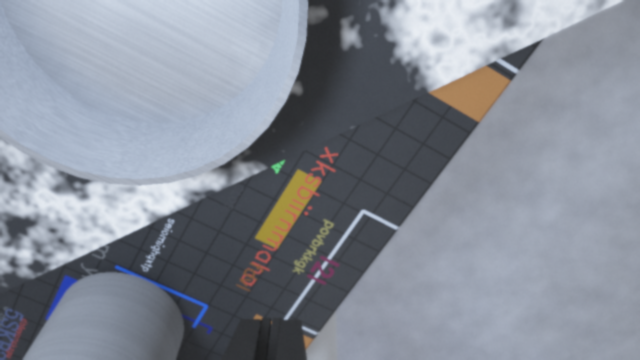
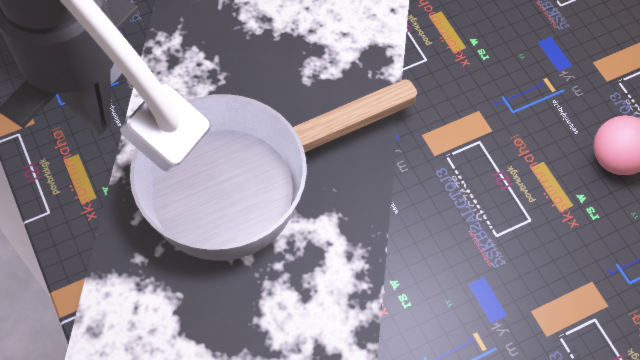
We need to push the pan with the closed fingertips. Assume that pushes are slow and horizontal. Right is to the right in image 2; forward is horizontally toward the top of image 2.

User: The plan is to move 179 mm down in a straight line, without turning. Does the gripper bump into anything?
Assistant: Yes.
